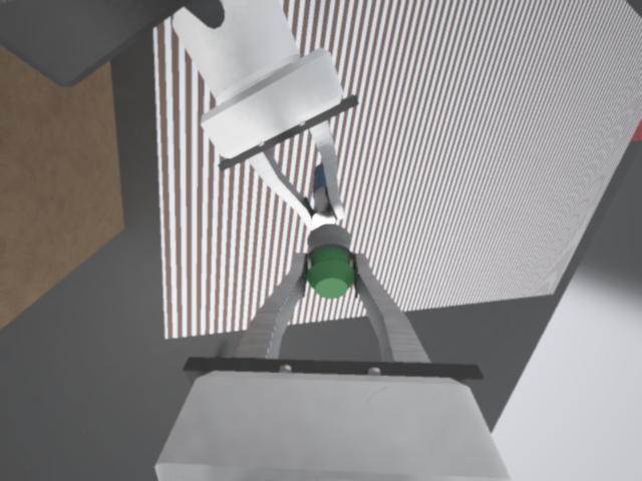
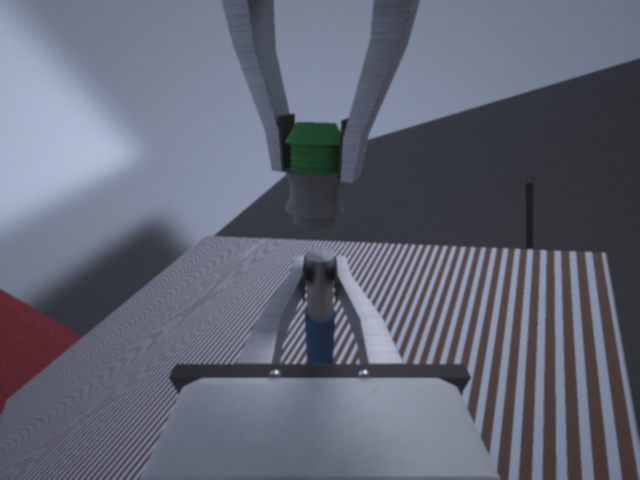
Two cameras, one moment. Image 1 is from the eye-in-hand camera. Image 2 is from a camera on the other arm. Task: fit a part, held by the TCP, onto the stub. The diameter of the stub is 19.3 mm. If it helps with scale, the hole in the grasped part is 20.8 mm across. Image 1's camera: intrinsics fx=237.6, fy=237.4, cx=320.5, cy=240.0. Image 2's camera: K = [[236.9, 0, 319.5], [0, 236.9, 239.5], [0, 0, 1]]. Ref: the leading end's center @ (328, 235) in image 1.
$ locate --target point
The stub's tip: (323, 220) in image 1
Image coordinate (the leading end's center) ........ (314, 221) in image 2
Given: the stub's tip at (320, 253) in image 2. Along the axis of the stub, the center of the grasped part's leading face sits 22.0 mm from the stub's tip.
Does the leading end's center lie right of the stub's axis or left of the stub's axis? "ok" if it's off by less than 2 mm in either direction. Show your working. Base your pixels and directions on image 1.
Leading end at (328, 235), stub at (323, 220)
Gap along the axis ≈ 22.0 mm
Pushed straight on, it lands at (328, 221)
Its miss has a component of 4.7 px right
Scale that way ≈ 1.13 px/mm
Offset = 4.7 / 1.13 = 4.2 mm
Final answer: right
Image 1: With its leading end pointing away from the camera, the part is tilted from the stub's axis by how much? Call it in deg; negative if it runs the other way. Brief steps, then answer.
If it were straight, the part would be seen about 34° from end-on
It's seen about 38° from end-on
Its rear end leans 38 - 34 = 4° away from the camera, so its leading end points toward the camera
Final answer: -4
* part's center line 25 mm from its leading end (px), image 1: (329, 256)
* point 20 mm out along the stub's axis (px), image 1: (323, 233)
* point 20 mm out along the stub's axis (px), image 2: (320, 226)
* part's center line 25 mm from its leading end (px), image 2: (315, 180)
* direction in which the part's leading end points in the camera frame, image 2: [-0.03, 0.90, 0.43]
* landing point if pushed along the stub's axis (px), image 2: (314, 251)
